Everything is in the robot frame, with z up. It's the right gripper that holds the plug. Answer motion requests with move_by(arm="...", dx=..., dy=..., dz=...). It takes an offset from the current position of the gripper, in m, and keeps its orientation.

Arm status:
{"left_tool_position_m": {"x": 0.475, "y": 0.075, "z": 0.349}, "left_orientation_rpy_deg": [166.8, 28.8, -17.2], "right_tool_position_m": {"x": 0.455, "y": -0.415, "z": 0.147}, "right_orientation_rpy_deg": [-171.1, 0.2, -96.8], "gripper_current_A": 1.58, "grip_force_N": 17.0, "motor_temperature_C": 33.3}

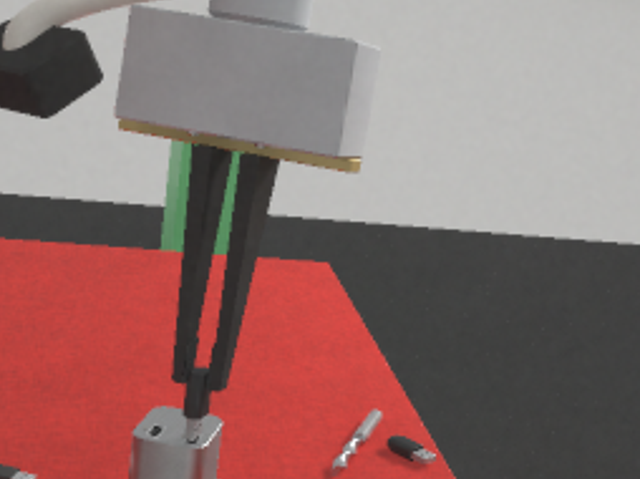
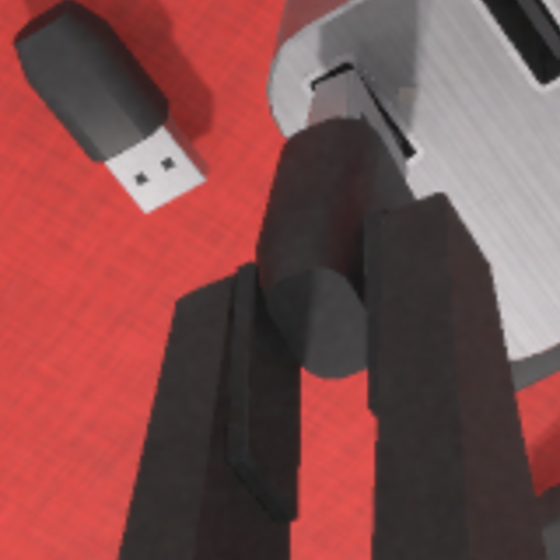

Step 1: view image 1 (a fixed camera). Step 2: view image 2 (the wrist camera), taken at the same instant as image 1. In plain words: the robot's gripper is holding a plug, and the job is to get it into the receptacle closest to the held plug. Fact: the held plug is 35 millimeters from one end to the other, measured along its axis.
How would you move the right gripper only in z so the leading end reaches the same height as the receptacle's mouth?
move_by(arm="right", dx=0.000, dy=0.000, dz=-0.001)
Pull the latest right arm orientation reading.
[-171.1, 0.2, -96.8]
